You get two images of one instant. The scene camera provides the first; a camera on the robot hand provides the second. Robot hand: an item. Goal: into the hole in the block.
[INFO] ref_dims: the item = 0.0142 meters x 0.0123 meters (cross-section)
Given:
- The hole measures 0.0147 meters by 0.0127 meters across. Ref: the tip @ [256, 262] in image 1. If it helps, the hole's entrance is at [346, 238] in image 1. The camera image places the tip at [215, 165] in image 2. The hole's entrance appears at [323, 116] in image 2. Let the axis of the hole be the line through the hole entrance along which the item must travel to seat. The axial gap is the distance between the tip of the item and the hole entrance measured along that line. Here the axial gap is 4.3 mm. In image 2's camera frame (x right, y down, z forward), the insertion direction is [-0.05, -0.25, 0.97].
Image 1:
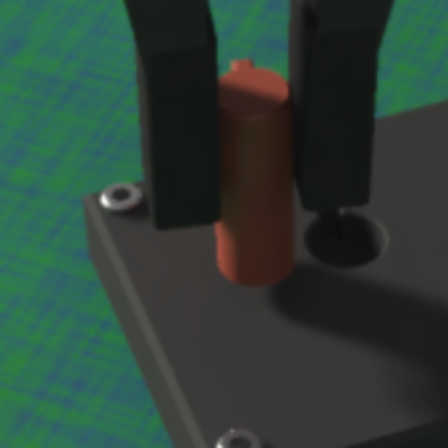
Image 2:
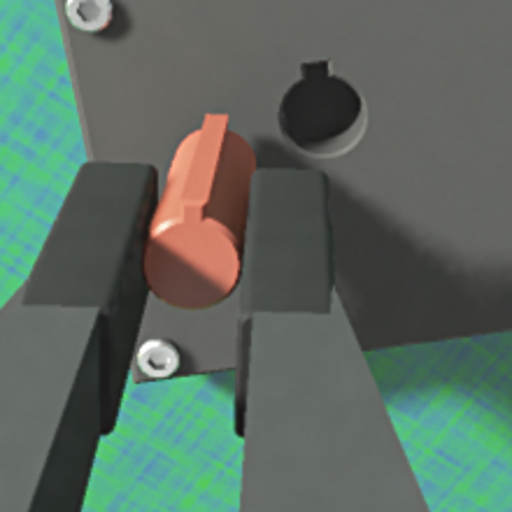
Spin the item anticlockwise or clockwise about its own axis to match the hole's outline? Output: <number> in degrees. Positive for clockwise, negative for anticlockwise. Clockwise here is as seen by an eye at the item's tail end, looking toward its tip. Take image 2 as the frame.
-11
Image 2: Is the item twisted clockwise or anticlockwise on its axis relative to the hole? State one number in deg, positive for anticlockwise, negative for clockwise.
-11
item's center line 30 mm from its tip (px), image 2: [195, 248]
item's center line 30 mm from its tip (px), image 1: [251, 116]
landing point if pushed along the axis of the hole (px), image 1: [257, 281]
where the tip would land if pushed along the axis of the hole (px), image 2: [218, 155]
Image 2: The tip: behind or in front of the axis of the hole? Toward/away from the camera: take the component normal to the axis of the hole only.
behind
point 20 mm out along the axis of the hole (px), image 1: [348, 147]
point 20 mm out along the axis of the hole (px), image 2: [325, 163]
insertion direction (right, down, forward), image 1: [0.08, 0.70, 0.71]
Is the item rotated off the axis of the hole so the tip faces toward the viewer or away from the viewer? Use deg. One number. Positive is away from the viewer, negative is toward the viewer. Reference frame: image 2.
1
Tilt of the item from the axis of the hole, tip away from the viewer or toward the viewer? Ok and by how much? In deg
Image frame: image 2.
away, 1 degree
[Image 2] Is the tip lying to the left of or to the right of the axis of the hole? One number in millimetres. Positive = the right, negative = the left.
-15.6
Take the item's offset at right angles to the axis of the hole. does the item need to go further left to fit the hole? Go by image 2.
no
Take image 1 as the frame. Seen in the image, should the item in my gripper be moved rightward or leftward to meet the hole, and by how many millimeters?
Rightward, 14.4 mm
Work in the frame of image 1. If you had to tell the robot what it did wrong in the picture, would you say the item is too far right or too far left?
I'd say it's too far left.
